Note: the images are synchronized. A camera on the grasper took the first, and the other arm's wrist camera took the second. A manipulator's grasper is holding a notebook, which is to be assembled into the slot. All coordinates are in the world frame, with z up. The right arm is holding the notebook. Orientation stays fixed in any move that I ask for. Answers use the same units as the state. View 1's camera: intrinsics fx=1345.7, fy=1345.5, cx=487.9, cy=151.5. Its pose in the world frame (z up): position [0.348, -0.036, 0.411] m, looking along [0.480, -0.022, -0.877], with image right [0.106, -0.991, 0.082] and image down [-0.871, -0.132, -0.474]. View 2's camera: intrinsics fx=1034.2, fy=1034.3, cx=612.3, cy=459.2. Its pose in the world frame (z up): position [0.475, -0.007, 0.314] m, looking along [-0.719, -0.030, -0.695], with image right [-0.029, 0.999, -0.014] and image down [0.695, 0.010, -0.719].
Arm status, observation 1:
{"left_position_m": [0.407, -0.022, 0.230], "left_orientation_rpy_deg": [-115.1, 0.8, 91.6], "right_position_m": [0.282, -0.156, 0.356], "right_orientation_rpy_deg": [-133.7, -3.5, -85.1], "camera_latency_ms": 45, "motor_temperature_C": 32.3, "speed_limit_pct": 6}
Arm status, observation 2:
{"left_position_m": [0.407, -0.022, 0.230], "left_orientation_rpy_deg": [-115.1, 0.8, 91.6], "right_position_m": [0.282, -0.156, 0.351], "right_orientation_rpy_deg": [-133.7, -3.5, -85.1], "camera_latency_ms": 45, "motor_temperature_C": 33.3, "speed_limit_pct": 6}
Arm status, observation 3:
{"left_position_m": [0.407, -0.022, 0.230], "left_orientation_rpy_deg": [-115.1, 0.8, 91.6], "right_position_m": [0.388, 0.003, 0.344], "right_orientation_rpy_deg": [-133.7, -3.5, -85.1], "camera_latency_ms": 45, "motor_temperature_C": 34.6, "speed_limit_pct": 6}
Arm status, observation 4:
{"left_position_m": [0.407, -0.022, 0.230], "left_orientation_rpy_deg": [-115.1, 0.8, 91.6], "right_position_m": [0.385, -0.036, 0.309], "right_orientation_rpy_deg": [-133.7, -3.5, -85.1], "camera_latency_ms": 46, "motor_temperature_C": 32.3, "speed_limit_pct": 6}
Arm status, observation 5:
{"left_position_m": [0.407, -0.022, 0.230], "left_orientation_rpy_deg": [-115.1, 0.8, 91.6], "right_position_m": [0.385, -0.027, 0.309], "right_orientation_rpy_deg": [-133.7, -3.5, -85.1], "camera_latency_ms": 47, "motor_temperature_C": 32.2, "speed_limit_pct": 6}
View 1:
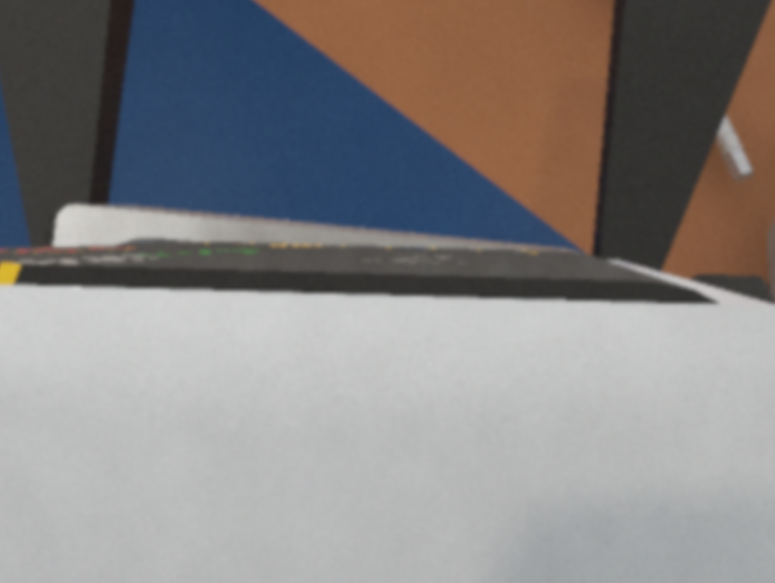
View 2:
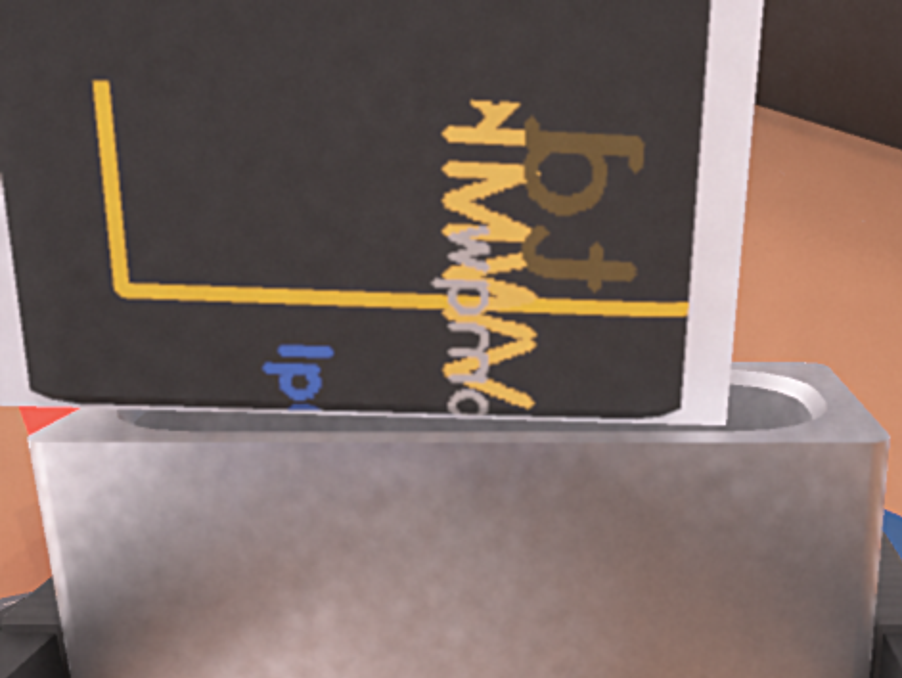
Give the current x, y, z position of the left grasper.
[0.407, -0.022, 0.230]
